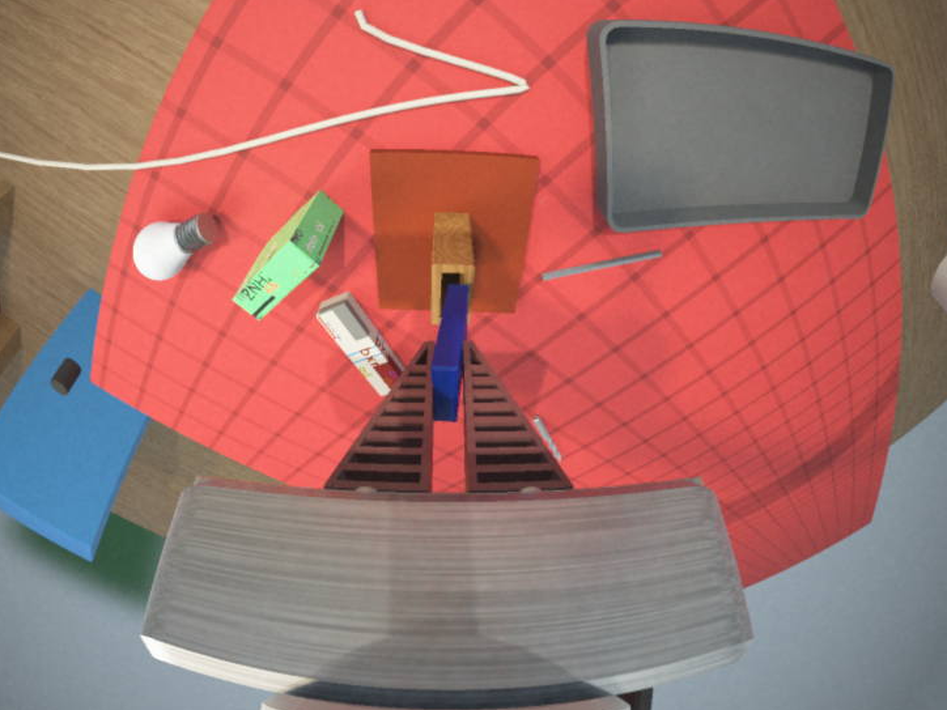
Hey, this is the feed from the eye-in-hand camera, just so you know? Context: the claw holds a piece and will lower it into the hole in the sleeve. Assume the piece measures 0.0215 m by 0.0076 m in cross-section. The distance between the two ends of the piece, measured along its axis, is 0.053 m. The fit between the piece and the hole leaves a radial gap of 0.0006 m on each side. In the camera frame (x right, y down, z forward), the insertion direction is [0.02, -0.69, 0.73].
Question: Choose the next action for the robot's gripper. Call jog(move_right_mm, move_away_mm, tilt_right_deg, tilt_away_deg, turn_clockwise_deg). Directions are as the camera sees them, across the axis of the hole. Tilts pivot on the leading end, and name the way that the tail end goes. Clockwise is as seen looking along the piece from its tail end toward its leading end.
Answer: jog(-2.6, -1.5, 5, 9, 3)

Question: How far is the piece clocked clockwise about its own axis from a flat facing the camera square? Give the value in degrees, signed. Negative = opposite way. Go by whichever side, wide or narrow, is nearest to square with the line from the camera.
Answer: -7
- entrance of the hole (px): [451, 296]
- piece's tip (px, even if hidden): [458, 308]
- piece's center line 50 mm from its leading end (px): [445, 391]
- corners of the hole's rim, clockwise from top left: [441, 272], [464, 273], [461, 318], [439, 317]
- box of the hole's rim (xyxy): [439, 272, 464, 318]
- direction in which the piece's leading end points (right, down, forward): [0.12, -0.56, 0.82]
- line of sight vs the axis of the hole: 37 deg
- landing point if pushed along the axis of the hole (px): [458, 299]
